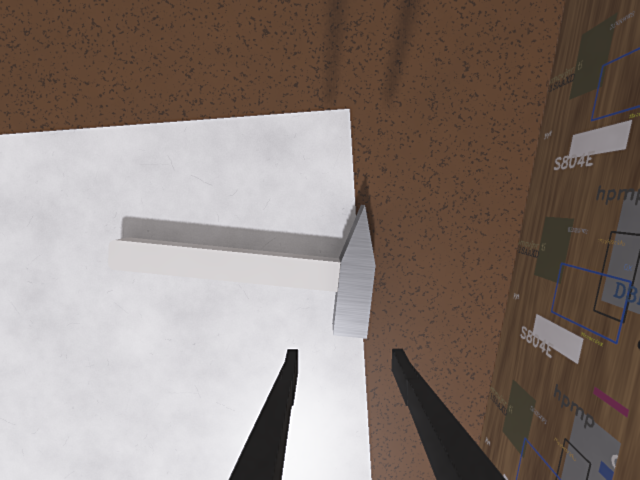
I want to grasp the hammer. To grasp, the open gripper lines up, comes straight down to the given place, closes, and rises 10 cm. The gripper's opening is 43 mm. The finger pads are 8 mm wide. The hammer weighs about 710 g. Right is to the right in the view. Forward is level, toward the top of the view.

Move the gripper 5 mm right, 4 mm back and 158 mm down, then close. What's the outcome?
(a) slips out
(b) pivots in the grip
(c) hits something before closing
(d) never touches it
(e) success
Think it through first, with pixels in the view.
Open fingertips: [315, 285] and [362, 285]
Their height above the table: 14 mm
Way in: a finger hits the hammer at [365, 284].
Answer: c
